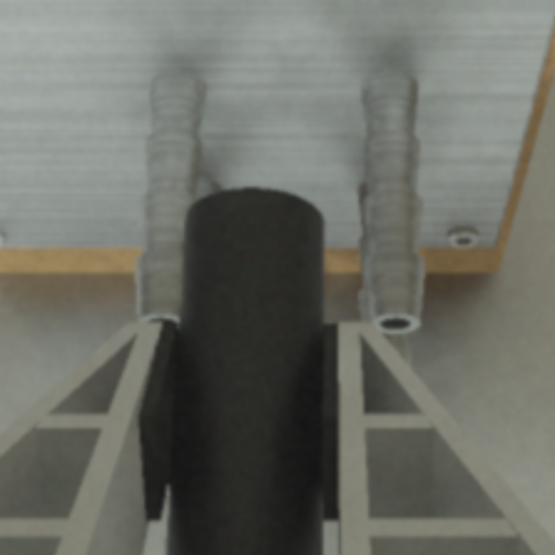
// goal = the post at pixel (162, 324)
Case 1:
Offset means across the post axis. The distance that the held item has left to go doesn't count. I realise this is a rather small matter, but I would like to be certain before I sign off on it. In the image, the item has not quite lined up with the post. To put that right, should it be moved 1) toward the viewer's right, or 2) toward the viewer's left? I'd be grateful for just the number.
2
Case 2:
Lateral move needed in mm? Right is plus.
-8.4 mm
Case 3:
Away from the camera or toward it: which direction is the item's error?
Toward the camera.
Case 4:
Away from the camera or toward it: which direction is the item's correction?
Away from the camera.
